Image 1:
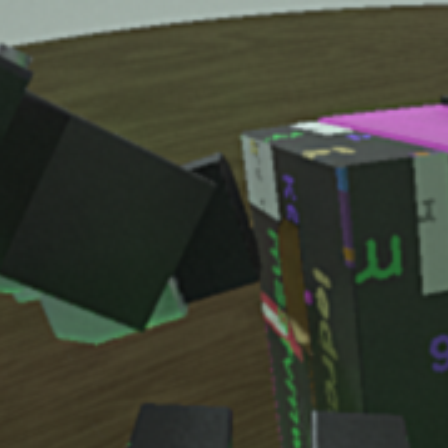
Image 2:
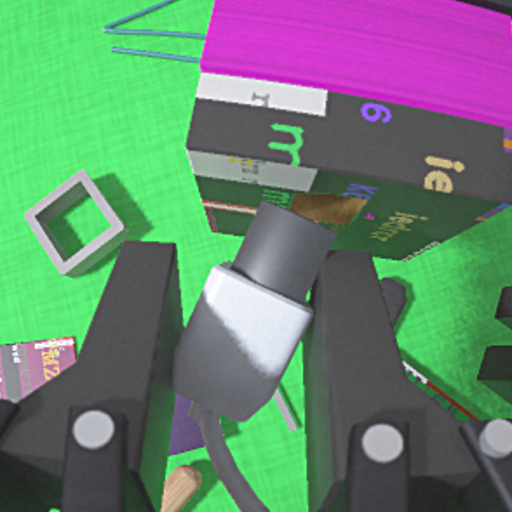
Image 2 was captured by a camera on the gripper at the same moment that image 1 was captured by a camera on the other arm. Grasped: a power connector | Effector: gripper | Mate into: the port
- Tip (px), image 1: x=241, y=212
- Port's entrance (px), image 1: x=292, y=282
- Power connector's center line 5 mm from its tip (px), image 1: x=212, y=222
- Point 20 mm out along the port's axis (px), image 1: x=167, y=306
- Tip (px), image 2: x=297, y=217
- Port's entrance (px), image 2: x=324, y=208
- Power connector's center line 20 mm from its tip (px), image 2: x=247, y=321
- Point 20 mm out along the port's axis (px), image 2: x=311, y=309
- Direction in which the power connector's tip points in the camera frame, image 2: [0.43, -0.90, -0.02]
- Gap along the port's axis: 5.5 mm
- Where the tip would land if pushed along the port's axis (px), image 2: x=301, y=187
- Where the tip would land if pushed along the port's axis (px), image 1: x=275, y=206

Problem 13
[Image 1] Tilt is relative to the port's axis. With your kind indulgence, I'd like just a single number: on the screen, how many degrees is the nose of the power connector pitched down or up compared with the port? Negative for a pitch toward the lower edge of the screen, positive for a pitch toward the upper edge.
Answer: +7.4°

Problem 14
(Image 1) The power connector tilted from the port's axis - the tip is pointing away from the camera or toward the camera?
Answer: Toward

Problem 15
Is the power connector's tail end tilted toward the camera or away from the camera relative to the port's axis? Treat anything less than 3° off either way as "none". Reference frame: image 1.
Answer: Away

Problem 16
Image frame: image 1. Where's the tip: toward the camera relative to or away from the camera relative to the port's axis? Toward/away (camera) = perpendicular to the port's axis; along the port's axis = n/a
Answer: Away

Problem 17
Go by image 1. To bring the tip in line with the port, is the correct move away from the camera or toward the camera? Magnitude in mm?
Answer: 3.0 mm toward
